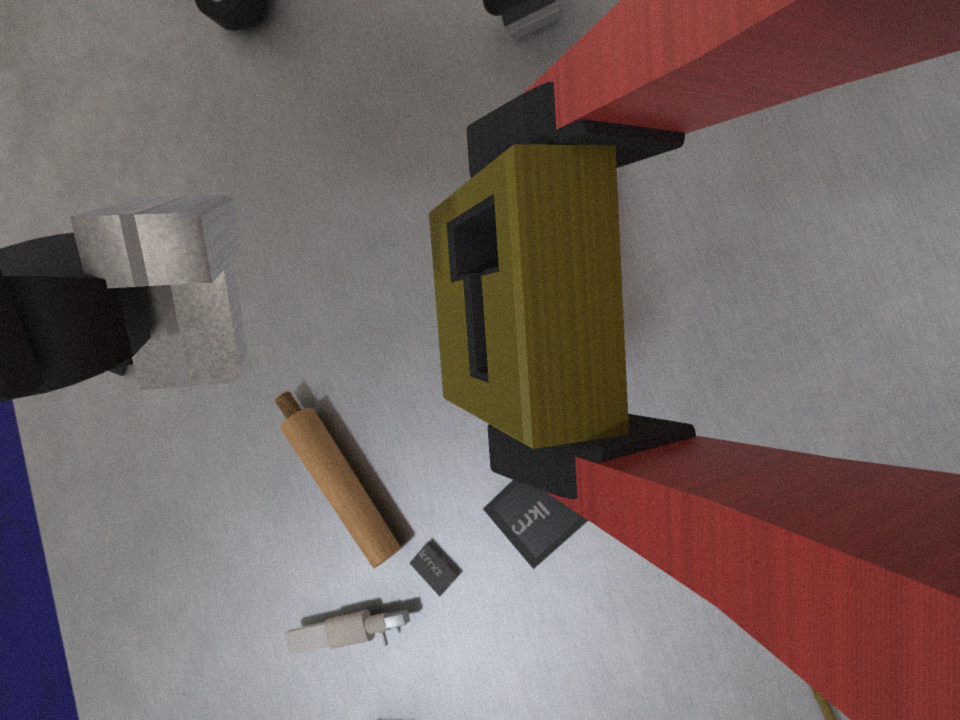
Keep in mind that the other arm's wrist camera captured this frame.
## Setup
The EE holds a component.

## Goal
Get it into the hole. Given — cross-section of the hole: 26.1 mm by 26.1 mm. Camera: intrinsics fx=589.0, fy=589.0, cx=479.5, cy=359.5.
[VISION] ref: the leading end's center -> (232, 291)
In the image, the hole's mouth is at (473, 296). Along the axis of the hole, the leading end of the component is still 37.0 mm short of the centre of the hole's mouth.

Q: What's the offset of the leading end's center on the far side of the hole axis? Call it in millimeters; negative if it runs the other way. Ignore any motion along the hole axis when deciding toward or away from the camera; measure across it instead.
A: 0

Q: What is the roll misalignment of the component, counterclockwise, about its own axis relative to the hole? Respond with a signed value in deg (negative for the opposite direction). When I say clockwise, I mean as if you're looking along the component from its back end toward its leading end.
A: -15.5

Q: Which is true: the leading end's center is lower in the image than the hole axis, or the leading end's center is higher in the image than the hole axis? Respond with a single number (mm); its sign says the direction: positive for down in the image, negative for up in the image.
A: -3

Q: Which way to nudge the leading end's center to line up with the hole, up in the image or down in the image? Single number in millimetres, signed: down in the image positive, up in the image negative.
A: 3

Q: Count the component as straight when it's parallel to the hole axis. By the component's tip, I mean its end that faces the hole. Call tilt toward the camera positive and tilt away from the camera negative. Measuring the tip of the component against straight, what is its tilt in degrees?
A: +5.0°

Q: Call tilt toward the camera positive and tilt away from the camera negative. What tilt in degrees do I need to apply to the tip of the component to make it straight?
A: -5.0°

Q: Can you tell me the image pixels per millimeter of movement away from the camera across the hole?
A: 1.7

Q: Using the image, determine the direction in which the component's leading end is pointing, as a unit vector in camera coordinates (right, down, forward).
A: [0.98, -0.09, 0.20]

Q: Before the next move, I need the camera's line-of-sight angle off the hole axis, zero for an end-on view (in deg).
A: 73.5

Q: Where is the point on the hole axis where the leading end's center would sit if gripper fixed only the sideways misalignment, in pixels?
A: (234, 312)

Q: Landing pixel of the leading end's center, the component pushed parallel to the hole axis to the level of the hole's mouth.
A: (471, 277)
